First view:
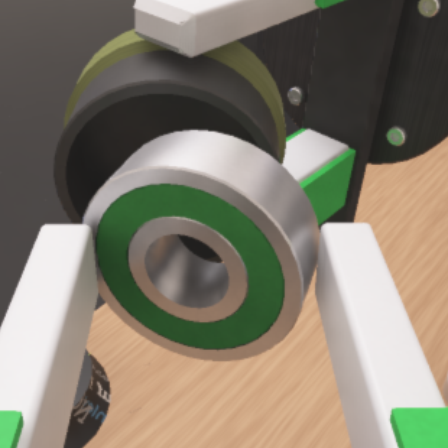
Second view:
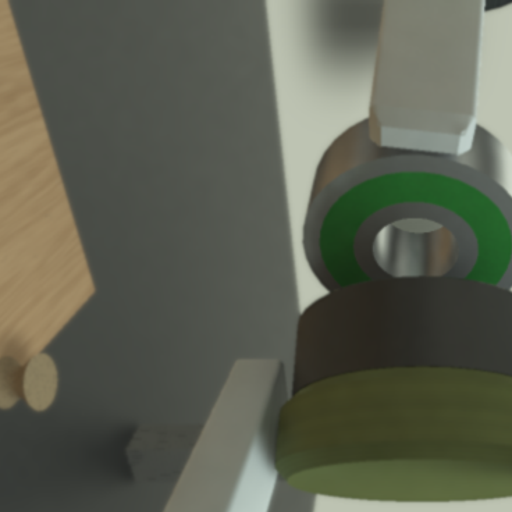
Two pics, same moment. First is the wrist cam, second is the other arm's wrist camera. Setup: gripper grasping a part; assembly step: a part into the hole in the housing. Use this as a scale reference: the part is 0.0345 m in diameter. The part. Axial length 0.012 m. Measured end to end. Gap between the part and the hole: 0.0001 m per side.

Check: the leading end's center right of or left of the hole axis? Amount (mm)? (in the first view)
Right, 8.3 mm
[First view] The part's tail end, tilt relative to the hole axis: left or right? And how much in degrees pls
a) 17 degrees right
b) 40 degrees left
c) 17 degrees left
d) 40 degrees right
c
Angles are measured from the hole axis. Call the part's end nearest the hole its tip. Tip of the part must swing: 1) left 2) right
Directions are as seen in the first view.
1
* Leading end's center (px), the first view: (212, 229)
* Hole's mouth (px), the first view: (167, 186)
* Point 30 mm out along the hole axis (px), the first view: (144, 311)
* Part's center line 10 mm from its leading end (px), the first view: (190, 265)
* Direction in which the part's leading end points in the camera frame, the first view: [0.33, -0.49, 0.81]
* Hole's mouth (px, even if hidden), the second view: (422, 331)
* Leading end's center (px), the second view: (415, 251)
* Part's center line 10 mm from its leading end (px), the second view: (417, 209)
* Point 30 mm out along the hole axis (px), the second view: (422, 174)
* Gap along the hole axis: 9.8 mm
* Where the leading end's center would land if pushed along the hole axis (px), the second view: (415, 310)
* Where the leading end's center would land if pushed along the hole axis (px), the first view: (214, 194)
